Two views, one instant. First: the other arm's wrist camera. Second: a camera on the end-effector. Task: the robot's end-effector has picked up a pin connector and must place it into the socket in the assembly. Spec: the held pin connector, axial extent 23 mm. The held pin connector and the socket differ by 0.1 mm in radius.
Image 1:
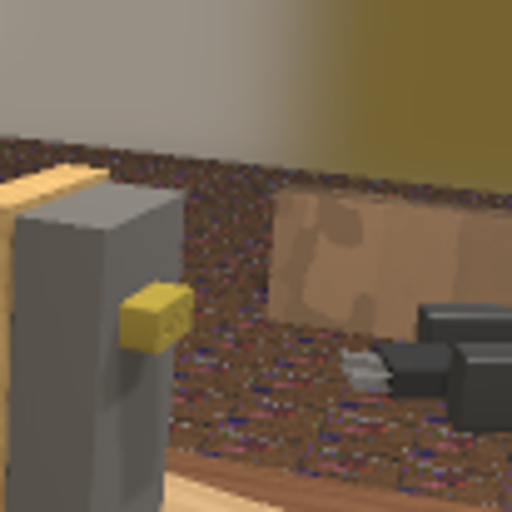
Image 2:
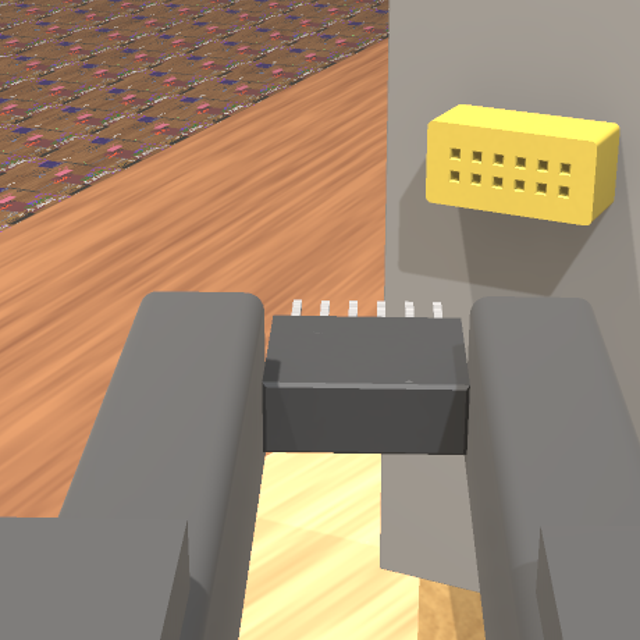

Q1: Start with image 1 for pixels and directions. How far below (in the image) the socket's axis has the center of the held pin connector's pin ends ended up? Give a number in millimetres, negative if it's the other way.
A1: 4.1
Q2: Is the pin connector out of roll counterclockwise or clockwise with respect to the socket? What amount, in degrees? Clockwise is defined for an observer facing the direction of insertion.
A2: 0 deg
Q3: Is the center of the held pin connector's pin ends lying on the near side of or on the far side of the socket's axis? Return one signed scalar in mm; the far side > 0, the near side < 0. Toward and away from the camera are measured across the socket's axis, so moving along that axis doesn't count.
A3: 1.1
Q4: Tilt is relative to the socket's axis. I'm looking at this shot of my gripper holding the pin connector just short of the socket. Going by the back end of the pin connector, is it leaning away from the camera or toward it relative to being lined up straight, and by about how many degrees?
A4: Away from the camera, 23°
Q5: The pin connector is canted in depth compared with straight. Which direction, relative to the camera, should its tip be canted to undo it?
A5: Away from the camera
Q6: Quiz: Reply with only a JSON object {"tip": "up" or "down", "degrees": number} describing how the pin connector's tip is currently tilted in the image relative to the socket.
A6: {"tip": "down", "degrees": 8}
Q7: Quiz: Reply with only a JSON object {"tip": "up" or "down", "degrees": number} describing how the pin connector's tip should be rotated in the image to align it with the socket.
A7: {"tip": "up", "degrees": 8}
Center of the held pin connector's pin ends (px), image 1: [346, 370]
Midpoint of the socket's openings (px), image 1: [176, 320]
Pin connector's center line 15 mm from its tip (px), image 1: [420, 371]
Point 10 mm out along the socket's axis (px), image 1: [222, 328]
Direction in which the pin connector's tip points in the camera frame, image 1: [-1.00, -0.03, 0.07]
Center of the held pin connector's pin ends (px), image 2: [367, 317]
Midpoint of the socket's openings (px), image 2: [508, 172]
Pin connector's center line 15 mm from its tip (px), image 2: [366, 382]
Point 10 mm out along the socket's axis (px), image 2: [475, 197]
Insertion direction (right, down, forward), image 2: [0.42, -0.40, 0.82]
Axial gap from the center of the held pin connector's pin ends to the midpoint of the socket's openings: 36.2 mm
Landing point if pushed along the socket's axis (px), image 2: [504, 209]
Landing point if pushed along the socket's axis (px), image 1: [174, 340]
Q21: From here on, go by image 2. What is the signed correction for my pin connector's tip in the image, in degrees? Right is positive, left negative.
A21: 25°
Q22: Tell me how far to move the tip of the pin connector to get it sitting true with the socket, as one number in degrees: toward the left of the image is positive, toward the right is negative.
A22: -25°
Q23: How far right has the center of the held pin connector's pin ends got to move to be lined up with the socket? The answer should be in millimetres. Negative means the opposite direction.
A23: 0.3
